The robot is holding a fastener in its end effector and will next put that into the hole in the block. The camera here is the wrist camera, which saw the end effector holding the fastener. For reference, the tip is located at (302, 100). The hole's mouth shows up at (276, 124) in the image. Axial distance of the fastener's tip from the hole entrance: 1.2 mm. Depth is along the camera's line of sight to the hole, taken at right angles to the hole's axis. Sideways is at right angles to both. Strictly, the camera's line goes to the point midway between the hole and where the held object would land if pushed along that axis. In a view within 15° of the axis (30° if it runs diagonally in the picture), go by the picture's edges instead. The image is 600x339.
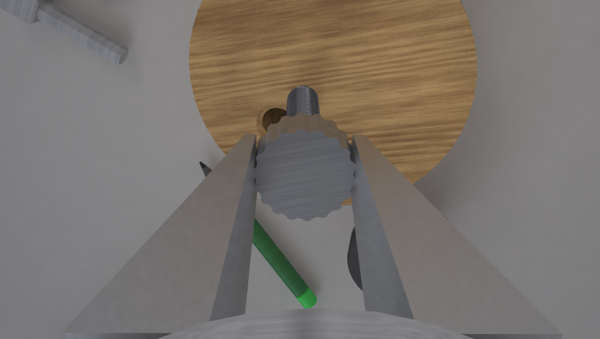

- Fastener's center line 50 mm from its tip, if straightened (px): (271, 155)
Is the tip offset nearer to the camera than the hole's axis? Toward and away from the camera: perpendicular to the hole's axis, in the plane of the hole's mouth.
Yes
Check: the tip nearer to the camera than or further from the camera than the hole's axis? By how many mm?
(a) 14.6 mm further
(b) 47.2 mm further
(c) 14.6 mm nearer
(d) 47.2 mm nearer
c
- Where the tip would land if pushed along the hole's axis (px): (303, 99)
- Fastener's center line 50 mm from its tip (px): (304, 161)
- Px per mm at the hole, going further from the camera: 2.4
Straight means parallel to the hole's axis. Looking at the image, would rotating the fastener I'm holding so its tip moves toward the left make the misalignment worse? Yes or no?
Yes
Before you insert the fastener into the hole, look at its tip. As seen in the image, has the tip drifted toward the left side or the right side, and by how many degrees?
The left side, 10 degrees
